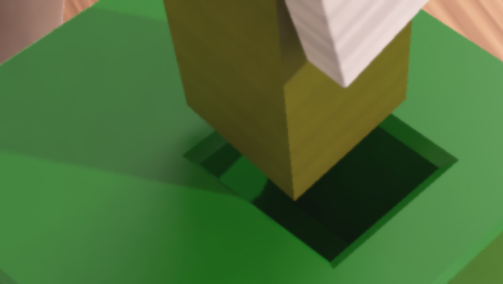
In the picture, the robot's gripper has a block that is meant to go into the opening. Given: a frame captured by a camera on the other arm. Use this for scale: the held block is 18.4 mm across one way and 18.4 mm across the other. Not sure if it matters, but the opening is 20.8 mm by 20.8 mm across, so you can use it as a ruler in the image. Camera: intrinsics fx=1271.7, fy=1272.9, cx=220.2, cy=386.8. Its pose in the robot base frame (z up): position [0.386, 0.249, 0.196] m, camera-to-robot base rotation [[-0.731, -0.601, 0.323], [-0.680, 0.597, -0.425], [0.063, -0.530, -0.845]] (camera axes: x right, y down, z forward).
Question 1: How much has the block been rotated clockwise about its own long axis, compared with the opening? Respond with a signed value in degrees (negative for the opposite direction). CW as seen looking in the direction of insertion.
3.9
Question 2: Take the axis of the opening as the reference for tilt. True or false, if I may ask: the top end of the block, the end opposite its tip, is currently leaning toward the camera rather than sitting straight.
True
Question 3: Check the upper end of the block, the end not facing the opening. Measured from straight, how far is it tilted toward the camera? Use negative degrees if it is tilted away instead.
14.9°
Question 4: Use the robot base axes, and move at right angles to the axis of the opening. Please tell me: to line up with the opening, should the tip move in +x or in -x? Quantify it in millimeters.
5.5 mm -x
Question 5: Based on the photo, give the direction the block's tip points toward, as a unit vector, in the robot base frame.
[0.04, -0.28, -0.96]
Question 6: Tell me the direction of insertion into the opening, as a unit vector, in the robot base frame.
[0.00, 0.00, -1.00]
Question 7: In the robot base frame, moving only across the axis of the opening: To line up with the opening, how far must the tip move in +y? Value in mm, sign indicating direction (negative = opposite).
0.8
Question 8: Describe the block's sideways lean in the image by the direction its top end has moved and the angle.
Left, 6.8°
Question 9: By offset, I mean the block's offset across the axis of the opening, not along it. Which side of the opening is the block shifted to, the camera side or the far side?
The far side, 3.8 mm.
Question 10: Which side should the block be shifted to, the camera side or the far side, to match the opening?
The camera side, 3.8 mm.
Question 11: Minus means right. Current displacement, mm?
4.1 mm
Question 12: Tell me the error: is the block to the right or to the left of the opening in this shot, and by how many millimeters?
To the left, 4.1 millimeters
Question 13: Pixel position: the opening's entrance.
(321, 157)
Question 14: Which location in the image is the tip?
(295, 104)
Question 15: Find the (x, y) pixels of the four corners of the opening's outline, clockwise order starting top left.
(199, 155), (312, 70), (441, 159), (331, 254)
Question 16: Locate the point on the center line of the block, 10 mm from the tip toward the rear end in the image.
(292, 57)
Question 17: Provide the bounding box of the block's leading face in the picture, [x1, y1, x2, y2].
[194, 17, 398, 196]
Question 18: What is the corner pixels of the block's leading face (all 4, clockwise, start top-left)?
(194, 107), (296, 17), (398, 102), (294, 196)
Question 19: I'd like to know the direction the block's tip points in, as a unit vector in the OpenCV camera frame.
[0.10, 0.32, 0.94]
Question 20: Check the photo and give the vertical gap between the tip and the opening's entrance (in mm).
4.2
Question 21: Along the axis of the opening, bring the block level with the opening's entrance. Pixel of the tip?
(291, 129)
